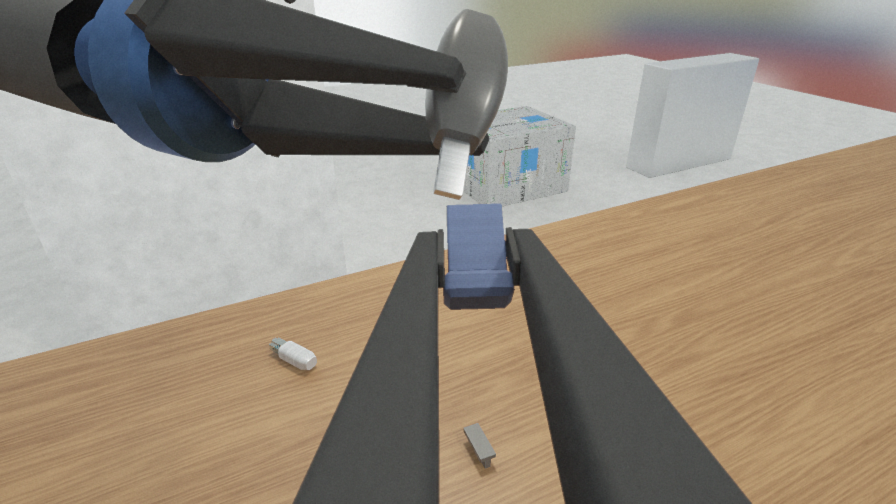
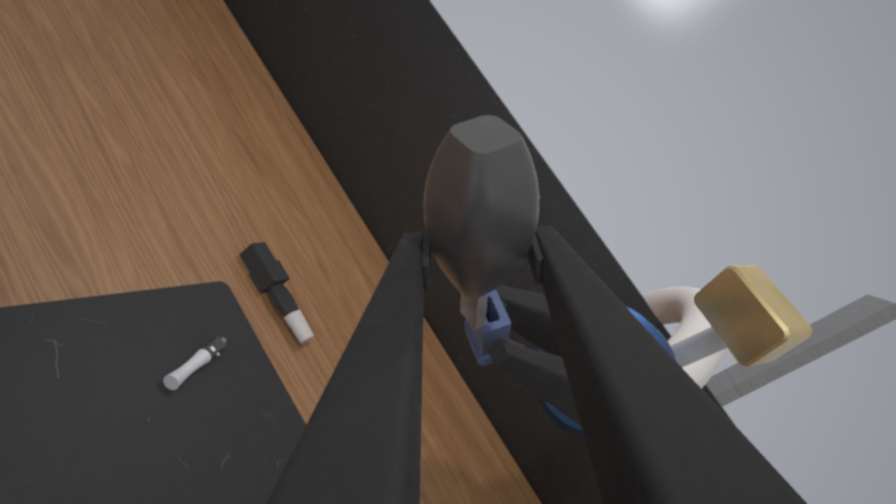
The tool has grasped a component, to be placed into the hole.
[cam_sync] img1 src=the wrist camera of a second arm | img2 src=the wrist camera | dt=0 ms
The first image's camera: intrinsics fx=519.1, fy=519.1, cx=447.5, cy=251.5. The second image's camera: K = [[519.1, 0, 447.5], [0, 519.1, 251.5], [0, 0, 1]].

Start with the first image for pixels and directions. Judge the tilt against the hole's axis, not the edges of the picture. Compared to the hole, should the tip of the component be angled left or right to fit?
Right.
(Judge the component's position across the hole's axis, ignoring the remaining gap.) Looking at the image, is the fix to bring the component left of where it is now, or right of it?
The fix is to bring it right.
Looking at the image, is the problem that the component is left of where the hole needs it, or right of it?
It's left of it.
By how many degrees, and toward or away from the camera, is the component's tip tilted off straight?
6 degrees, away from the camera.
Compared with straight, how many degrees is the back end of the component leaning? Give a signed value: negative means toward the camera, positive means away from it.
-6°
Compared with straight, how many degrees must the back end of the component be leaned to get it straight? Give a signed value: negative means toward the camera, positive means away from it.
+6°
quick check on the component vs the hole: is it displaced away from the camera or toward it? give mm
away from the camera, 8.8 mm
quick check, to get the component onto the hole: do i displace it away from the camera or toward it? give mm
toward the camera, 8.8 mm
